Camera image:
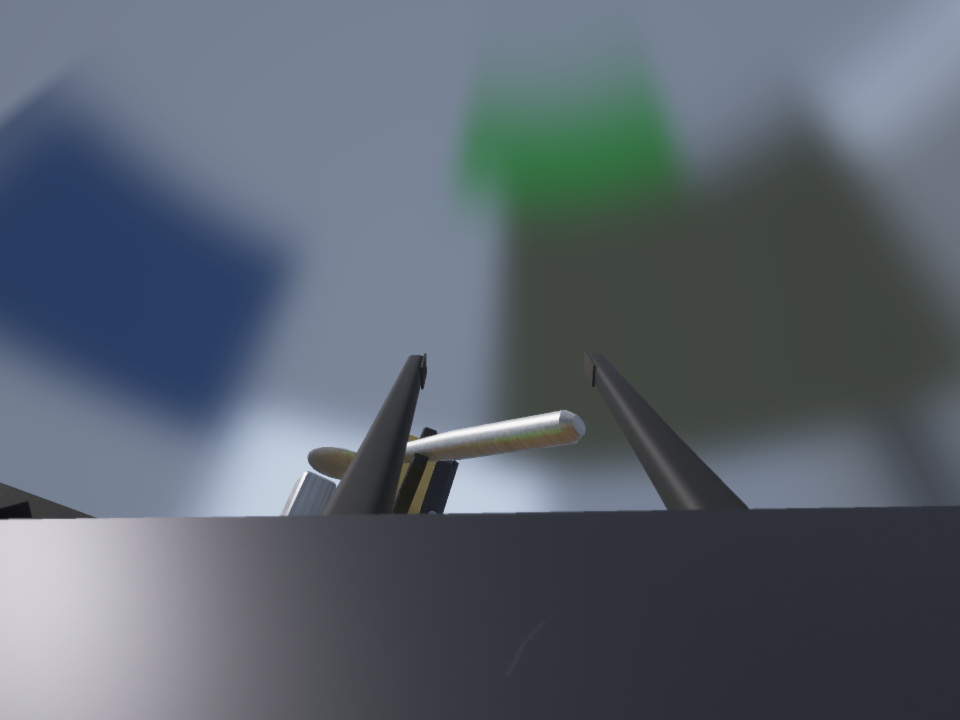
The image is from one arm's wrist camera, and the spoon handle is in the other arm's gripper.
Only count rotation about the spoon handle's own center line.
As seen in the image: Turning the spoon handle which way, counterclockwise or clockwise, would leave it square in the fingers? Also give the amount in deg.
counterclockwise, 5°
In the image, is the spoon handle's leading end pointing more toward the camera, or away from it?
toward
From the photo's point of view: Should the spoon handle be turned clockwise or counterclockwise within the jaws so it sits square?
counterclockwise
